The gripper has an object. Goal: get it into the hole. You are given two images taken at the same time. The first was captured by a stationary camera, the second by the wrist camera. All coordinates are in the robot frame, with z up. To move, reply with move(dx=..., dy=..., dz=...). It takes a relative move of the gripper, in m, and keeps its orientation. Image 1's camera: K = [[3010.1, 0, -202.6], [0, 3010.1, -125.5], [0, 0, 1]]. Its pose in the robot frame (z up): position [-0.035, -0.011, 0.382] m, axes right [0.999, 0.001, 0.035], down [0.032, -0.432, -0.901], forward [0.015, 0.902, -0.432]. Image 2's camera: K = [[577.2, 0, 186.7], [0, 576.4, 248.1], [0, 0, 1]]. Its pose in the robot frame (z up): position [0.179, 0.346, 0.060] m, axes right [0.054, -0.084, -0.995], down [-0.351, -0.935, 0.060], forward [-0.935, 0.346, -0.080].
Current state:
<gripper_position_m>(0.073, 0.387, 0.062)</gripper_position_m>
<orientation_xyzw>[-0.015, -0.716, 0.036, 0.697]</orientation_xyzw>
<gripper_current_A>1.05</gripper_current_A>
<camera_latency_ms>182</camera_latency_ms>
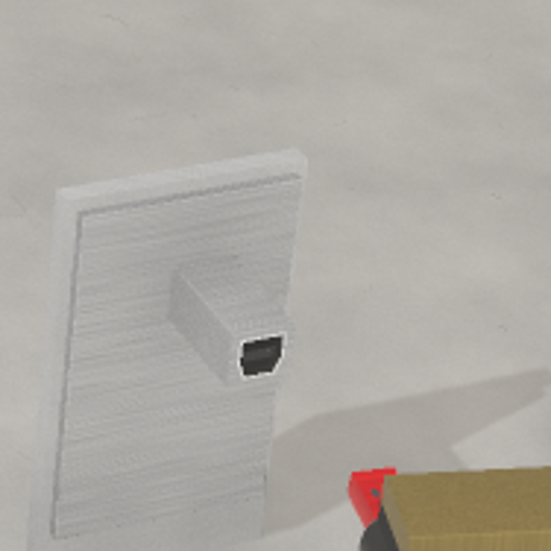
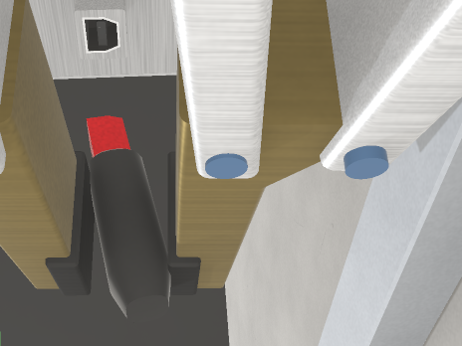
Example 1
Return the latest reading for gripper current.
1.05 A
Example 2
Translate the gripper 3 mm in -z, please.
move(dx=0.000, dy=0.000, dz=-0.003)
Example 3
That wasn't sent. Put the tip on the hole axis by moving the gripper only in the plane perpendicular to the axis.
move(dx=0.000, dy=0.000, dz=0.001)
